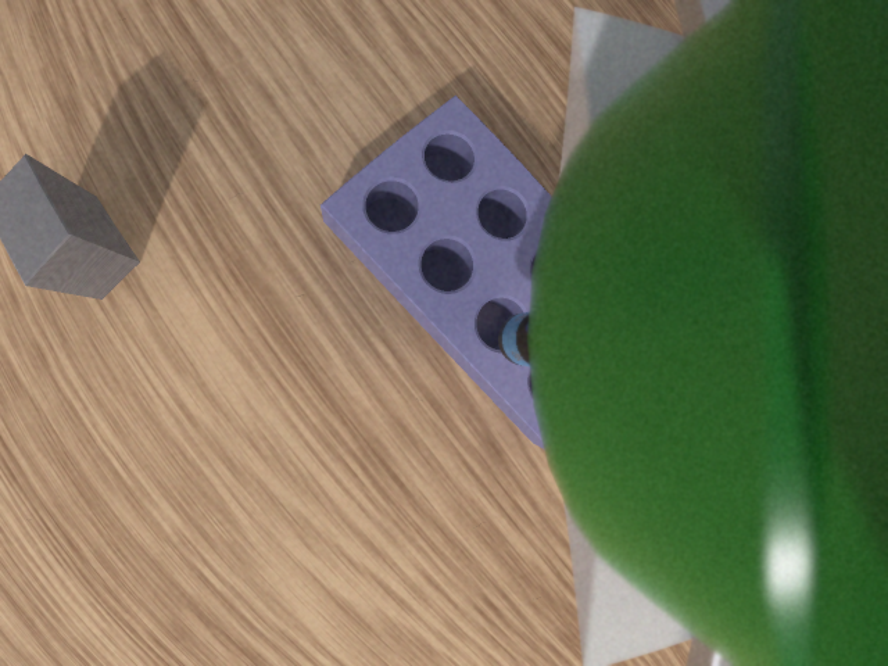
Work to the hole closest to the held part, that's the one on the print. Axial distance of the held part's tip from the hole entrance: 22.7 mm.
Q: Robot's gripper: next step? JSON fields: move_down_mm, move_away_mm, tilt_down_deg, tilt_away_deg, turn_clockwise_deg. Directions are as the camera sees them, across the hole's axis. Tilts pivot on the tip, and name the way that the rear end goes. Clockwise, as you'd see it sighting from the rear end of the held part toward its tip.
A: {"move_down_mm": -5.0, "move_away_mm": 1.7, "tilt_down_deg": 0, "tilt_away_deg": 0, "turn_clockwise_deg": 0}
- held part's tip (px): [522, 339]
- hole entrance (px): [502, 323]
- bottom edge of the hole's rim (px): [504, 350]
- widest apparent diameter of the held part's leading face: 52 px
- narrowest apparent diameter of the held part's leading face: 48 px
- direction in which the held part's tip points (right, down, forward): [-0.19, 0.01, 0.98]
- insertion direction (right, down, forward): [-0.18, 0.02, 0.98]
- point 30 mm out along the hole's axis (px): [536, 319]
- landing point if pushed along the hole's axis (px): [498, 339]
